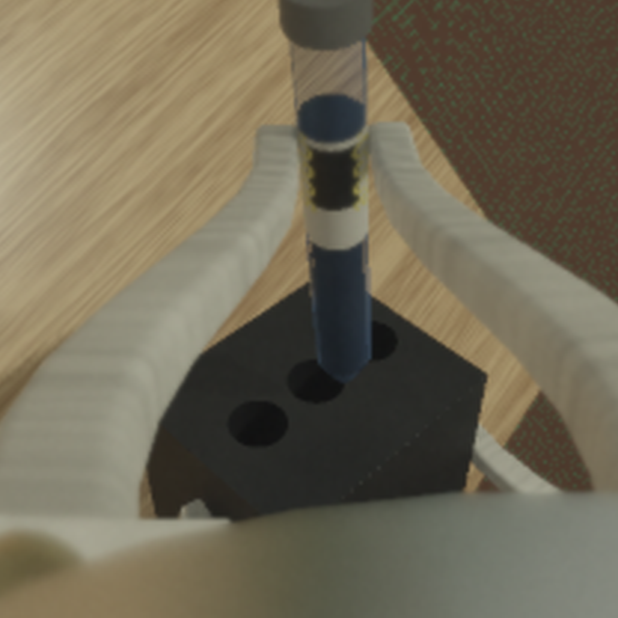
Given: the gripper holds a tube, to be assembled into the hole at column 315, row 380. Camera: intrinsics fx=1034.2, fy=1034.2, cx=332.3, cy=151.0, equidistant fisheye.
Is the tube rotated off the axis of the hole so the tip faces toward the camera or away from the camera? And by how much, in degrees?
away, 10.4°

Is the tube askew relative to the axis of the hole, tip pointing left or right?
right

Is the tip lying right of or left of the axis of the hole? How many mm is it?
right, 6.0 mm

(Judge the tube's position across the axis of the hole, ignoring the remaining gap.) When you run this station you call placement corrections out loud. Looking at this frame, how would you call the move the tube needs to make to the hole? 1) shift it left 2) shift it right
1

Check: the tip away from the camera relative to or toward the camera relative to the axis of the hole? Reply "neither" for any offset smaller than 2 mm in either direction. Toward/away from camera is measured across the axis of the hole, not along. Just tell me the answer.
toward

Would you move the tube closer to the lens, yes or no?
No

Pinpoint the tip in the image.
(344, 377)

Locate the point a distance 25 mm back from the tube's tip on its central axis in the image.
(341, 309)

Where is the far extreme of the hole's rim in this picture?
(316, 359)

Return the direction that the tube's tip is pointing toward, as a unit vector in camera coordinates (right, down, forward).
[0.03, 0.68, 0.73]

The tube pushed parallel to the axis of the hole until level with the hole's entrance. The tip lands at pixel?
(343, 413)

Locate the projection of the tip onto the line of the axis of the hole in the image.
(316, 345)
